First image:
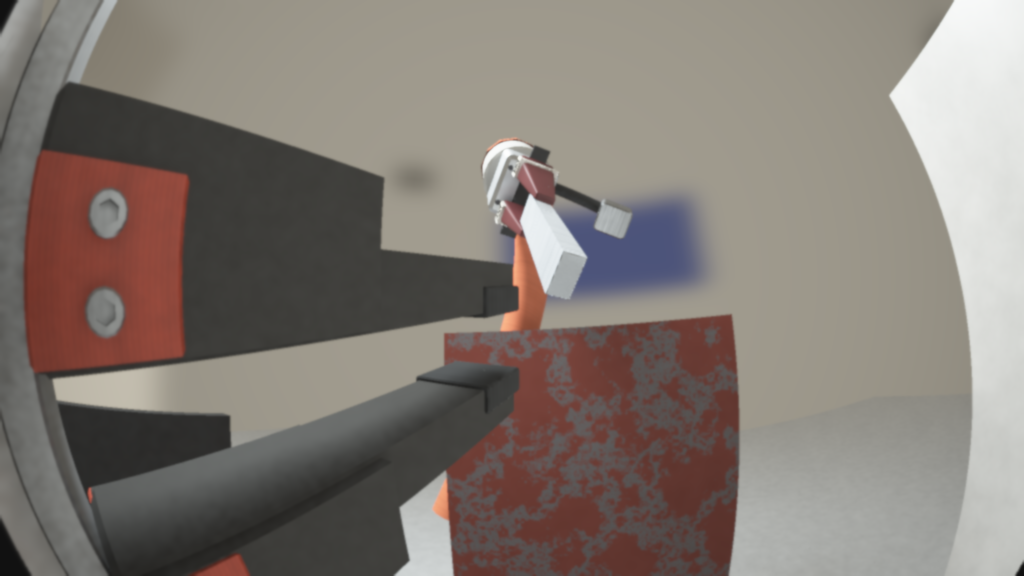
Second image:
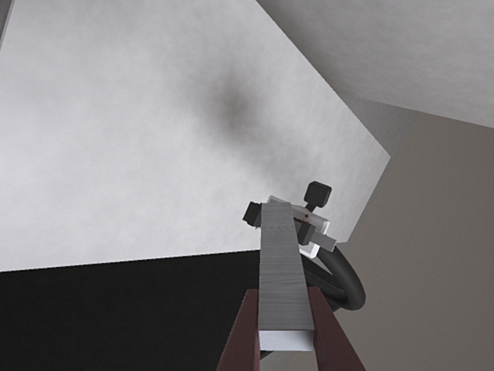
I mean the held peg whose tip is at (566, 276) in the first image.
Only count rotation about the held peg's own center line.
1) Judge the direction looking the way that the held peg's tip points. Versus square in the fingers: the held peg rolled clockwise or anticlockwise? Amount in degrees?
Clockwise, 2°

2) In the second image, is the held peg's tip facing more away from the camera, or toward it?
Away

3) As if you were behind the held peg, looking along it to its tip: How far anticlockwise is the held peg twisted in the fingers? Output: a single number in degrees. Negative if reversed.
-2

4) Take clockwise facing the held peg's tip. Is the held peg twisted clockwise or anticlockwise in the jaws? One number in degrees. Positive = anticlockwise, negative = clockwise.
2
